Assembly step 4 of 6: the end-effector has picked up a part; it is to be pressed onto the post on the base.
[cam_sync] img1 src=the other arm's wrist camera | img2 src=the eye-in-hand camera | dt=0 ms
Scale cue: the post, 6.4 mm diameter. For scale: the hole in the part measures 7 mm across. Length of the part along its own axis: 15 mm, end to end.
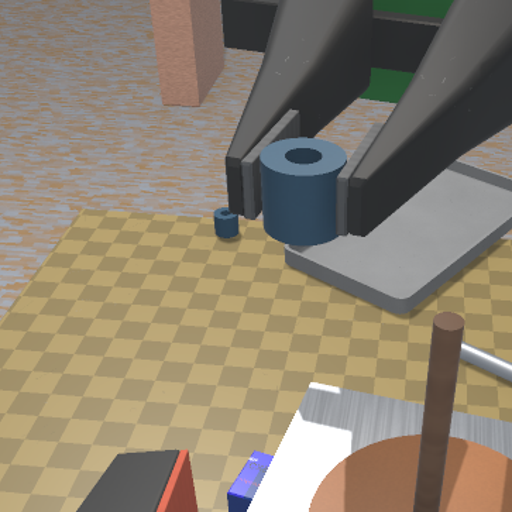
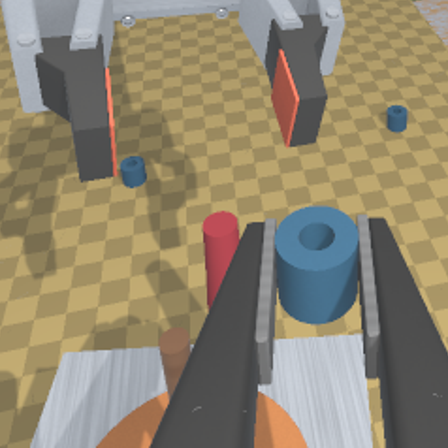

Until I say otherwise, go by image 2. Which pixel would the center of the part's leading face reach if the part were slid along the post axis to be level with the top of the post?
(319, 339)

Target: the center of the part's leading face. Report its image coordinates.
(318, 289)

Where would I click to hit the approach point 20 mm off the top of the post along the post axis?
(162, 274)

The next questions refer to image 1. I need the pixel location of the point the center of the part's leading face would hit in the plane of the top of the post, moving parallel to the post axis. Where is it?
(305, 289)

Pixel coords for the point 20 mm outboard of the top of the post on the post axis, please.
(459, 234)

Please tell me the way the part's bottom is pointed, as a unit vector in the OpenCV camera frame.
[-0.04, 0.78, 0.62]

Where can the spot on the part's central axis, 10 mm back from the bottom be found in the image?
(303, 179)

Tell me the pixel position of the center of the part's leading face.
(304, 225)

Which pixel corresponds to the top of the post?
(449, 320)

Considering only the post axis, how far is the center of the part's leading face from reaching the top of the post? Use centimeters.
1.5 cm

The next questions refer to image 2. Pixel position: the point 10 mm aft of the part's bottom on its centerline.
(317, 254)

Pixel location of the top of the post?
(173, 340)
